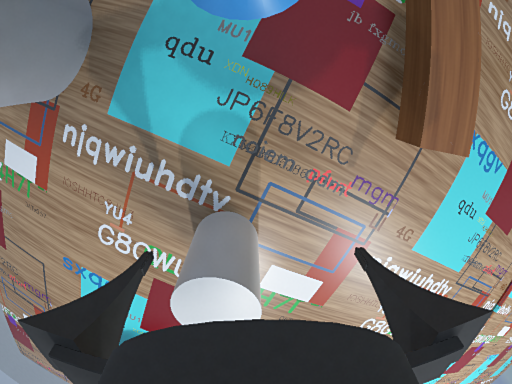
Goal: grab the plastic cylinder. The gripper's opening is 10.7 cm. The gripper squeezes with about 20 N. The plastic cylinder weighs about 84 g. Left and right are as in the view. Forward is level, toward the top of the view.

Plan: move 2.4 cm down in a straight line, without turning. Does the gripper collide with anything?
No.
